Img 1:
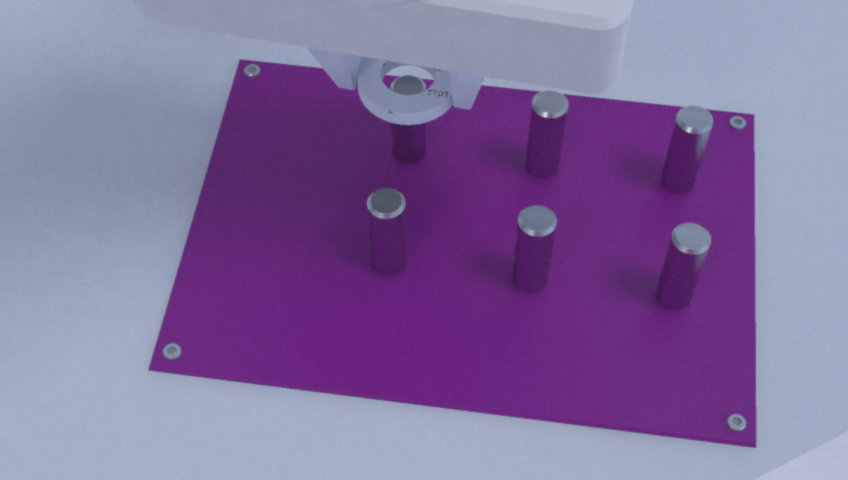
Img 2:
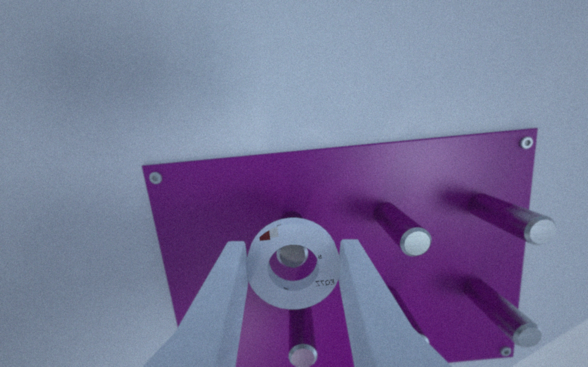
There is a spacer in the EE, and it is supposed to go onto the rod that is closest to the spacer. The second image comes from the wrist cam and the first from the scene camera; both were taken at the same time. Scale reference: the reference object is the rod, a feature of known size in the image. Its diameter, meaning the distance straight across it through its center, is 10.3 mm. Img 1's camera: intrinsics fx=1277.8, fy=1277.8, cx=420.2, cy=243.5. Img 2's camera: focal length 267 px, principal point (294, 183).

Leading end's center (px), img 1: (408, 86)
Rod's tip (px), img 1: (408, 86)
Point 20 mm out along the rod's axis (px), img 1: (407, 37)
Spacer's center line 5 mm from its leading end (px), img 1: (408, 74)
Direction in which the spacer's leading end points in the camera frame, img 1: [-0.01, 0.55, 0.83]
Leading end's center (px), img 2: (293, 259)
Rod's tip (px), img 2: (292, 255)
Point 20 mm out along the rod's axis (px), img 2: (293, 293)
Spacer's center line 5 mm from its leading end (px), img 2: (293, 267)
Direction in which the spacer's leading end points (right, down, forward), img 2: [-0.02, -0.22, 0.97]
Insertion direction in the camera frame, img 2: [-0.02, -0.22, 0.98]
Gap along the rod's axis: 1 mm
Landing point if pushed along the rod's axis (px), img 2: (293, 257)
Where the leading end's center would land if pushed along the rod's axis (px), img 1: (408, 88)

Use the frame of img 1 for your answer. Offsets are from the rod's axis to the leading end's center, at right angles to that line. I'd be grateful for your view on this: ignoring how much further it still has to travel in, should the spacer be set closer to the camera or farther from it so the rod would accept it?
farther

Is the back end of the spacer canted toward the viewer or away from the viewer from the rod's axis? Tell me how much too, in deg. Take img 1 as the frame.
0°

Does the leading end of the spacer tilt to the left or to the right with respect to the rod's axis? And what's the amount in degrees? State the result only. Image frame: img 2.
0°

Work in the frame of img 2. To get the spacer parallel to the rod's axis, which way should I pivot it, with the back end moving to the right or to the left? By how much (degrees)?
0°
